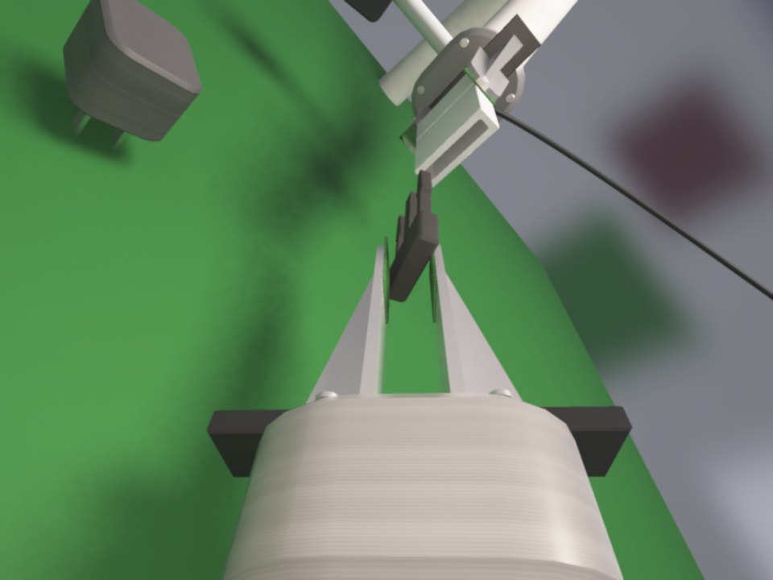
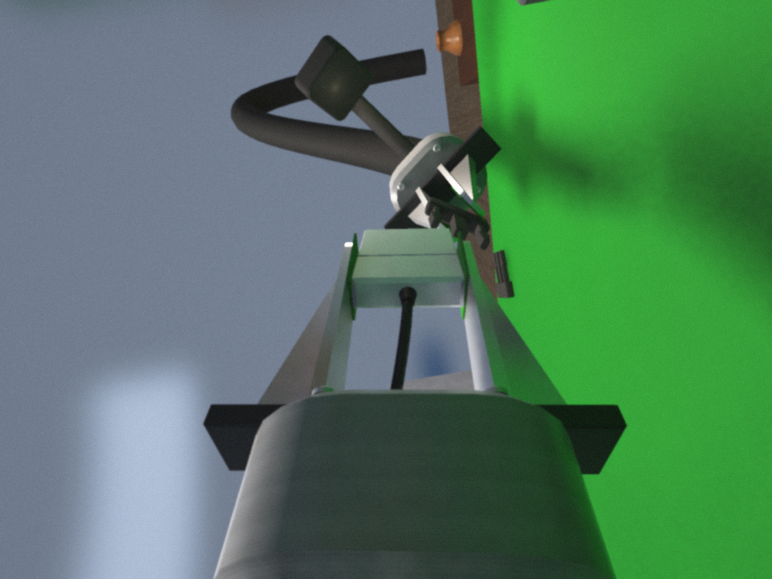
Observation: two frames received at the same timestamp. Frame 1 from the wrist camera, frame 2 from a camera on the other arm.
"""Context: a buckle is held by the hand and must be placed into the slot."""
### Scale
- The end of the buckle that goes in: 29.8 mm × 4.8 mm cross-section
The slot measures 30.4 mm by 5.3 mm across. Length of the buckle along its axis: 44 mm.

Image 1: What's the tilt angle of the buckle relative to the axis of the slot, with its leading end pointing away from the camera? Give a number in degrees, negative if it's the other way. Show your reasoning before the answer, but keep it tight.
Leading end at (413,197)
30 mm back along its center line: (411,246)
If it were straight, that would be at (411,239)
The difference has a component of 6.6 px farther from the camera
At about 2.22 px/mm, that's 6.6 / 2.22 = 3.0 mm
Its tail end leans asin(3.0 / 30) = 6° that way, so its leading end points closer to the camera
So: -6
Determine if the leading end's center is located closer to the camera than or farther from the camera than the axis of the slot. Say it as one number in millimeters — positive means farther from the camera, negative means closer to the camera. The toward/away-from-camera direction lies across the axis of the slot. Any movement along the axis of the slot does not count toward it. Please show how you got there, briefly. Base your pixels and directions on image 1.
Image 1: leading end at (413,197), slot at (455,150)
Image 2: leading end at (460,234), slot at (407,241)
Let g be the gap along the axis, d the offset away from image 1's camera, and s the offset to the right in image 1
s ≈ -17.1 mm
In image 1 it looks 15.7 mm out along the axis: 0.42 g + 0.9 d + 0.1 s = 15.7
In image 2 it looks 2.5 mm out along the axis: 0.33 g - 0.69 d - 0.65 s = 2.5
Solving: g = 7.3 mm, d = 16.0 mm
So: 16.0
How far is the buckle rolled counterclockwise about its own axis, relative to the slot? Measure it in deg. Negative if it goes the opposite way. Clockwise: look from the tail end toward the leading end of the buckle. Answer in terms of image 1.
23
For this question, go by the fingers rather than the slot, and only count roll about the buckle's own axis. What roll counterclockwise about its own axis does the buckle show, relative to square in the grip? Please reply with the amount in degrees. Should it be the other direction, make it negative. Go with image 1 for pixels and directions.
-22
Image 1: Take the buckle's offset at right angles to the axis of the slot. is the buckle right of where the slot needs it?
no
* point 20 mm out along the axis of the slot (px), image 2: (407,227)
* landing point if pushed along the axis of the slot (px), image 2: (462,239)
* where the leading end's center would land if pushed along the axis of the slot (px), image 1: (414,188)
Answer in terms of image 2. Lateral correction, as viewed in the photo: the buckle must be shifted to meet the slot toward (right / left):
Left
